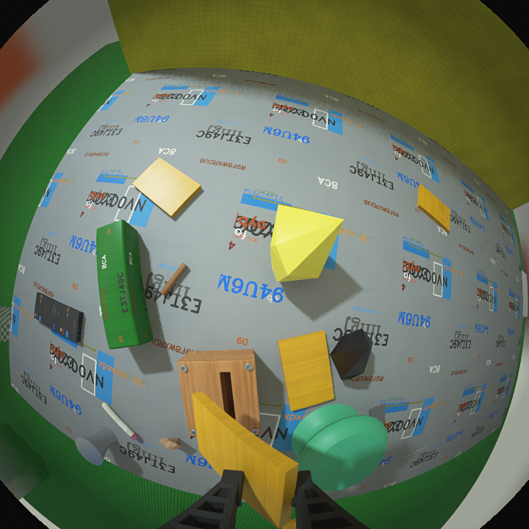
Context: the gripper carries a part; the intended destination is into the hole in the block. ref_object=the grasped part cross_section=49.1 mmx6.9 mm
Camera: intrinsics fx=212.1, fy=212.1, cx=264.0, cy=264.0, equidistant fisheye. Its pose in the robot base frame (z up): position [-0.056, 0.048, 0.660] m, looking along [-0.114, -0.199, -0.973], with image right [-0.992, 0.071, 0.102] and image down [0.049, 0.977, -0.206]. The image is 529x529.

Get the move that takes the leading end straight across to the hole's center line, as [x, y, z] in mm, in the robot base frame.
[-16.6, -0.1, 0.0]
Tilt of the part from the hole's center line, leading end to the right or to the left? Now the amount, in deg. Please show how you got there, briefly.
Leading end at (199, 423)
50 mm back along its center line: (243, 467)
If it were straight, that would be at (182, 470)
The difference has a component of 59.8 px to the right
At about 2.16 px/mm, that's 59.8 / 2.16 = 27.7 mm
Its tail end leans asin(27.7 / 50) = 34° that way, so its leading end points to the left
Answer: Left, 34 degrees
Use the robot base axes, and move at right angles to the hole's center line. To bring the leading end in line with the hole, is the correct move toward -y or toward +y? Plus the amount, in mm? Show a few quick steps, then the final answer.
Move to the right ≈ 15.7 mm, along [-0.95, 0.32, 0.00]
Move further from the camera ≈ -5.5 mm, along [0.32, 0.95, 0.00]
y: 15.7 × 0.32 + -5.5 × 0.95 = -0.2 mm
Answer: -y, 0.2 mm
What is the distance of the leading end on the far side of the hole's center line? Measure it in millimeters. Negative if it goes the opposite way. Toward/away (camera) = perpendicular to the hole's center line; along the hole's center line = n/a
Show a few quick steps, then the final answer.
Leading end at (199, 423), hole at (228, 400)
Gap along the axis ≈ 38.4 mm
Pushed straight in, it lands at (208, 400)
Its miss has a component of 5.7 px further from the camera
Scale that way ≈ 1.03 px/mm
Offset = 5.7 / 1.03 = 5.5 mm
Answer: 5.5
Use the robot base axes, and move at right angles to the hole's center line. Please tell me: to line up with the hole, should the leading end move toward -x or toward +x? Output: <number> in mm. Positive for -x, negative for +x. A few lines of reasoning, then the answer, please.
Move to the right ≈ 15.7 mm, along [-0.95, 0.32, 0.00]
Move further from the camera ≈ -5.5 mm, along [0.32, 0.95, 0.00]
x: 15.7 × -0.95 + -5.5 × 0.32 = -16.7 mm
Answer: 16.7
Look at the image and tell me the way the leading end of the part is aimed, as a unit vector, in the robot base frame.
[0.55, -0.09, -0.83]
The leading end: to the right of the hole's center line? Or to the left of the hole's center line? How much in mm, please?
Left, 15.7 mm
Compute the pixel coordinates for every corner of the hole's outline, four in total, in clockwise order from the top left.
(219, 372), (230, 372), (236, 425), (226, 425)
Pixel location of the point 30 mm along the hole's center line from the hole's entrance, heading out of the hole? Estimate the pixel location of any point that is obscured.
(225, 417)
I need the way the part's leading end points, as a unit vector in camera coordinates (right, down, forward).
[-0.64, 0.11, 0.76]
